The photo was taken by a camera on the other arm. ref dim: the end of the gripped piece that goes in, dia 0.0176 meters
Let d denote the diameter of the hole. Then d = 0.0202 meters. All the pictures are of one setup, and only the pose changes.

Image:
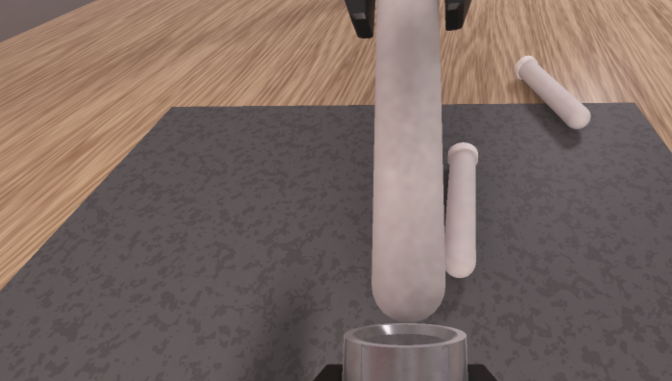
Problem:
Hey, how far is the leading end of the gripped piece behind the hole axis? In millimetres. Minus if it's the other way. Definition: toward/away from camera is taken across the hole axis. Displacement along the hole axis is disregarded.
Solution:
0.2
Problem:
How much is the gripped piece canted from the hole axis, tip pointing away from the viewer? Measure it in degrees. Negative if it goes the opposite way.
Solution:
0
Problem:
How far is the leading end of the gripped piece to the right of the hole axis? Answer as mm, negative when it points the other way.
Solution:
0.8
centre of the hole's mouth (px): [405, 333]

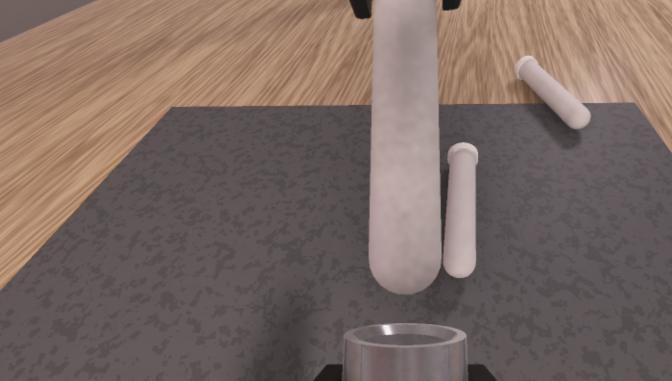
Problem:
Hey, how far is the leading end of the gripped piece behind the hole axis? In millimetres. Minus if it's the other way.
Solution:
0.0
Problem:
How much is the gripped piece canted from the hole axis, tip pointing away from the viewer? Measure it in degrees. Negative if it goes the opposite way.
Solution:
0
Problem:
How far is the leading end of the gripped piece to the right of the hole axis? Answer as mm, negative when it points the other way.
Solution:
0.0
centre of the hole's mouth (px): [405, 333]

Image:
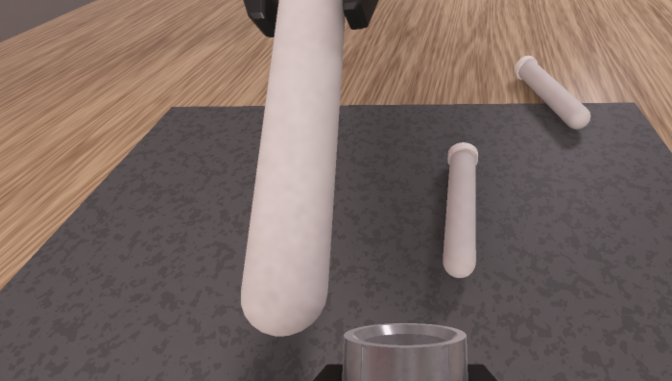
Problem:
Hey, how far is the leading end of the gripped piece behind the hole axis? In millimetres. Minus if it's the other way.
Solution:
-3.5
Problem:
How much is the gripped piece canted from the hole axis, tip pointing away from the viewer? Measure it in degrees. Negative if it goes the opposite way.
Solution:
-4
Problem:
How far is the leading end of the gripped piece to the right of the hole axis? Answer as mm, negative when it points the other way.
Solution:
-26.7
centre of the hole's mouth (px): [405, 333]

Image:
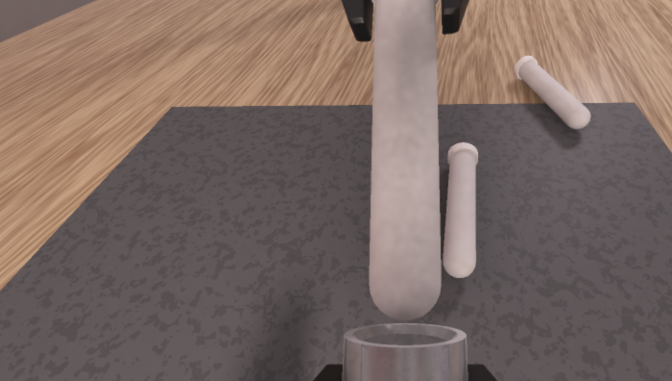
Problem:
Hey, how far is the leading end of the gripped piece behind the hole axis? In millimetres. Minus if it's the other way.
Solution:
2.0
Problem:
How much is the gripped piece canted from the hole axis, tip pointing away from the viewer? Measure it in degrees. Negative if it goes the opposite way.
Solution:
0
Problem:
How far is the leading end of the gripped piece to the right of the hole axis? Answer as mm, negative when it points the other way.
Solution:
0.0
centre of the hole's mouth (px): [405, 333]

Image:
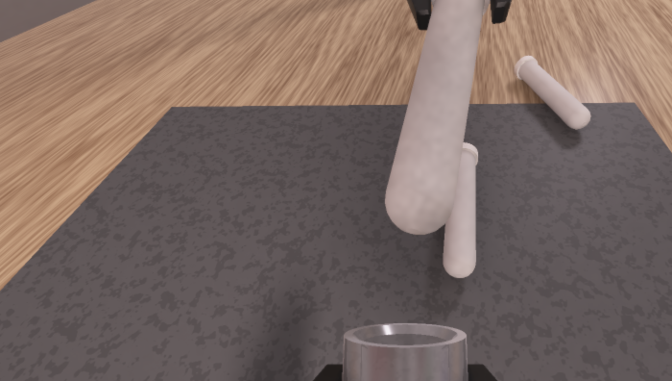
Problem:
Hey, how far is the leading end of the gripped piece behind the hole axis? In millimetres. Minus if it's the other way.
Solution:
-0.4
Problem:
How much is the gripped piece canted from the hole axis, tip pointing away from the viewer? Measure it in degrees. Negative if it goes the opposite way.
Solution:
-15
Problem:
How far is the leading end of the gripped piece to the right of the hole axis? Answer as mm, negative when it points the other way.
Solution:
1.9
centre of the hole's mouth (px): [405, 333]

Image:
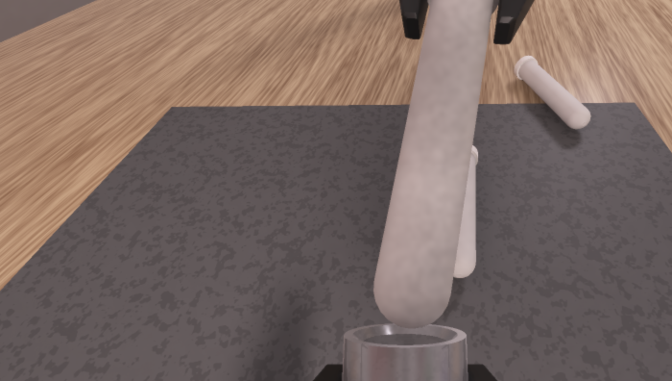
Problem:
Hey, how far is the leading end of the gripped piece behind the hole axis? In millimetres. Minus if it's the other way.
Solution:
-4.0
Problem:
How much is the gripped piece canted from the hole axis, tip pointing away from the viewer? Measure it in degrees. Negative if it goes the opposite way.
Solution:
-3
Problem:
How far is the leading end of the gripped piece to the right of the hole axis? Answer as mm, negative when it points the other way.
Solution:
0.0
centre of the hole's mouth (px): [405, 333]

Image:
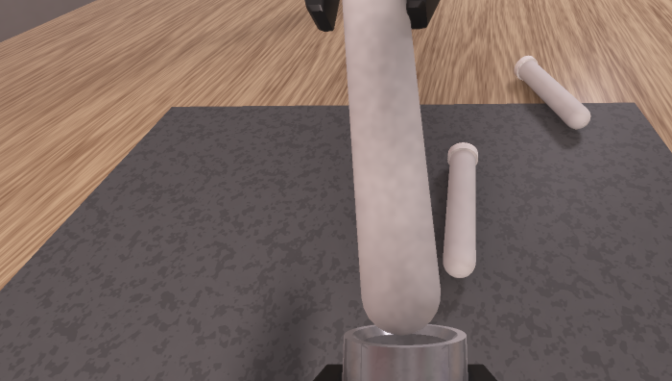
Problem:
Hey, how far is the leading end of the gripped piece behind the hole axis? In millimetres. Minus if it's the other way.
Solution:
-5.0
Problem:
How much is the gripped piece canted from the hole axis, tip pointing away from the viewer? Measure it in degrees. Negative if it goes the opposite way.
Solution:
-1
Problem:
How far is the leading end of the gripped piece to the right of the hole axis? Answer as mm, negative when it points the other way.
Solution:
-0.1
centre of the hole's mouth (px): [405, 333]

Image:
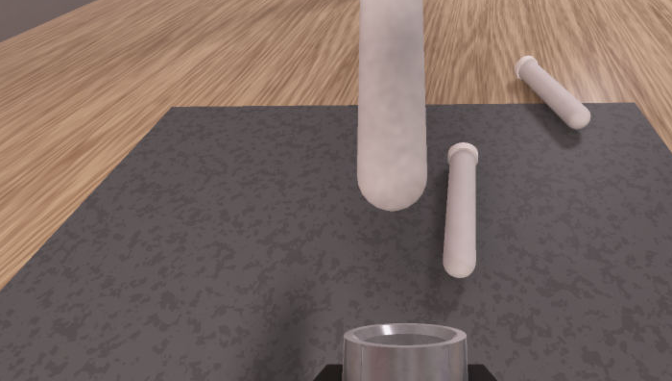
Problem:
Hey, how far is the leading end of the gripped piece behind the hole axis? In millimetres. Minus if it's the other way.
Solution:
-0.5
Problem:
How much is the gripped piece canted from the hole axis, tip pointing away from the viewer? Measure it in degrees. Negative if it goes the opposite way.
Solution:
0
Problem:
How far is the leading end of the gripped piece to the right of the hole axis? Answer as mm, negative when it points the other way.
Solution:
-3.1
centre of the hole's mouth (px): [405, 333]
